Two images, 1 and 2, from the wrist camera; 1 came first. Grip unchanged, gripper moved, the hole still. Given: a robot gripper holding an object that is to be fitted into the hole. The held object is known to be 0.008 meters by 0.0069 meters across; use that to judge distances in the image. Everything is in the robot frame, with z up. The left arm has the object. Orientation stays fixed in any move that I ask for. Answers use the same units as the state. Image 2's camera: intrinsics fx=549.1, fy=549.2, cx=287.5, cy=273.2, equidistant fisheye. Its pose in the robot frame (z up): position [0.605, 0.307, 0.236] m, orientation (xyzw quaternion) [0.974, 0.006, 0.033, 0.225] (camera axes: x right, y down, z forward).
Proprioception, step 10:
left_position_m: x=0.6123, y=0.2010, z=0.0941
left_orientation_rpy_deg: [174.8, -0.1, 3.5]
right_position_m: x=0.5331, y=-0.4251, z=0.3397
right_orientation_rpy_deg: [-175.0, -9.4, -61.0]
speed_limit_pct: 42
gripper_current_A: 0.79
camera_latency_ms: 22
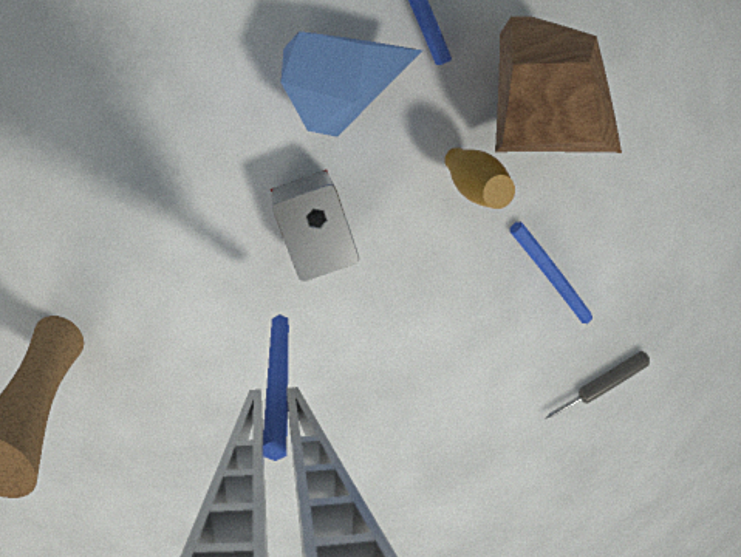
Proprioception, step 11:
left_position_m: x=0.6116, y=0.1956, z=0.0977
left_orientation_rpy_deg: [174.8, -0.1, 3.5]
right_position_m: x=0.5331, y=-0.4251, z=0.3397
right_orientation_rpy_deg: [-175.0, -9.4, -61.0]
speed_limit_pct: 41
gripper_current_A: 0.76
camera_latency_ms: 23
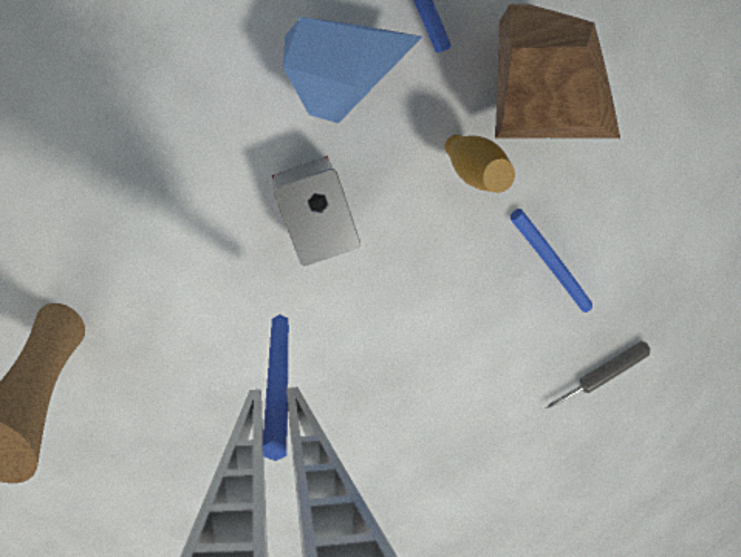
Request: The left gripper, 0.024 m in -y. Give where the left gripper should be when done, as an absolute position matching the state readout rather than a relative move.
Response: x=0.6116, y=0.1716, z=0.0977
